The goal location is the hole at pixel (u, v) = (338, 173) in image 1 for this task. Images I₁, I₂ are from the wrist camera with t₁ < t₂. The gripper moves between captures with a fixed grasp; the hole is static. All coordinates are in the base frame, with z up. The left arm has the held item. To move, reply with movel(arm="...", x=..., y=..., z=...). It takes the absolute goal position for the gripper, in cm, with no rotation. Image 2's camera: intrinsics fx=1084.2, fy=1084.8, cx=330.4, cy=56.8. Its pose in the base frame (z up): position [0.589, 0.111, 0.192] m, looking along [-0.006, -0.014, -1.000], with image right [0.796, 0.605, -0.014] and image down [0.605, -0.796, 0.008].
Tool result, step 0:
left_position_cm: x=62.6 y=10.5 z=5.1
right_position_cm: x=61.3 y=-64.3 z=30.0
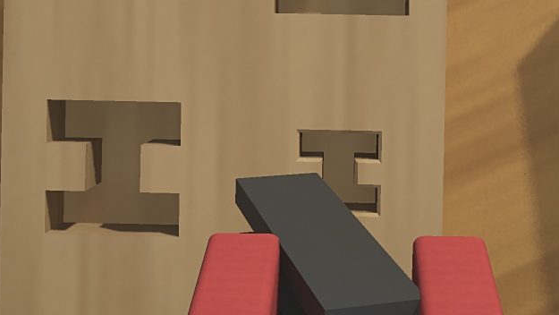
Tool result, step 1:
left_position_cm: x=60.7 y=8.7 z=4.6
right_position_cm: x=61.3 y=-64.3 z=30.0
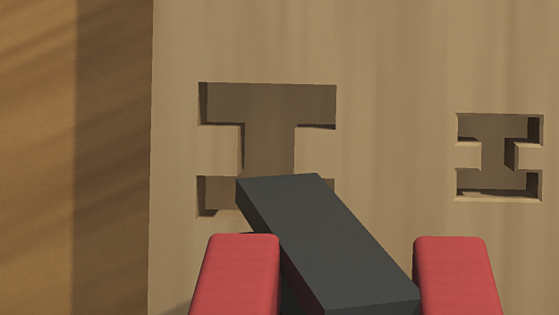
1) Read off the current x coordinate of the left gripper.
60.7 cm
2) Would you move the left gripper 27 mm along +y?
movel(arm="left", x=60.7, y=11.4, z=4.6)
